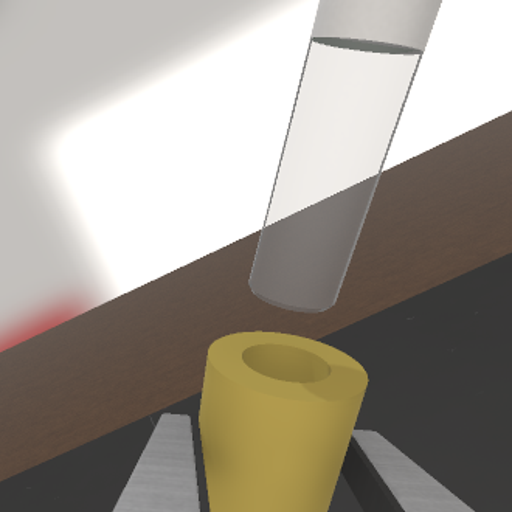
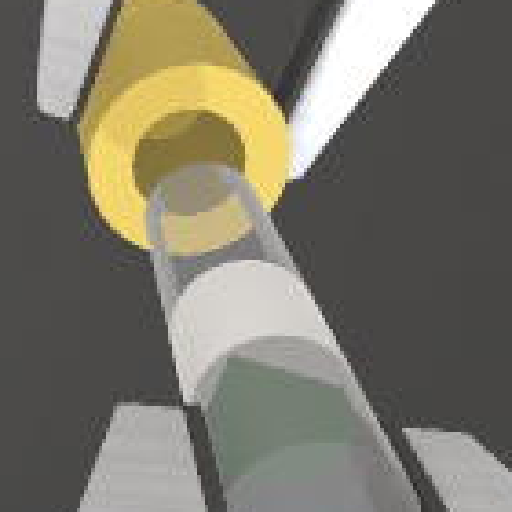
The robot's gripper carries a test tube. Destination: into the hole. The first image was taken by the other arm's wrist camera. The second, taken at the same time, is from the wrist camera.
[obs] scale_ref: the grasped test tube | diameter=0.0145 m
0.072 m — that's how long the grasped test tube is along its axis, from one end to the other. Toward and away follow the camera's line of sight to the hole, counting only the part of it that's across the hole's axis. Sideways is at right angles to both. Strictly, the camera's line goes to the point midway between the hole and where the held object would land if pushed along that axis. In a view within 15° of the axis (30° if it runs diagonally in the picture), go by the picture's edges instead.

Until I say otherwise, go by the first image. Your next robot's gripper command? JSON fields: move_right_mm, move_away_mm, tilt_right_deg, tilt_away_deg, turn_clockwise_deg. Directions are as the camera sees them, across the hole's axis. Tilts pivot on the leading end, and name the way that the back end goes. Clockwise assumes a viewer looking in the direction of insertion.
{"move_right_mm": 1.6, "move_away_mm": -2.4, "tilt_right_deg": -5, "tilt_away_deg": 2, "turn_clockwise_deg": 0}
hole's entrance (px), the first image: (285, 361)
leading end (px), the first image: (289, 296)
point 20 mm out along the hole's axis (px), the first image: (311, 247)
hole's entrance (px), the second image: (189, 163)
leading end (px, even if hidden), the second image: (201, 214)
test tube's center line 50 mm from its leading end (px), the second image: (267, 392)
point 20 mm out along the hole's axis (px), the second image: (214, 221)
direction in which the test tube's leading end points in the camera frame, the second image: [0.07, -0.41, 0.91]
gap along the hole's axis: 11.0 mm
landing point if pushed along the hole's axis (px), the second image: (188, 183)
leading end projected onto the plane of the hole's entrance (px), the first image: (277, 354)
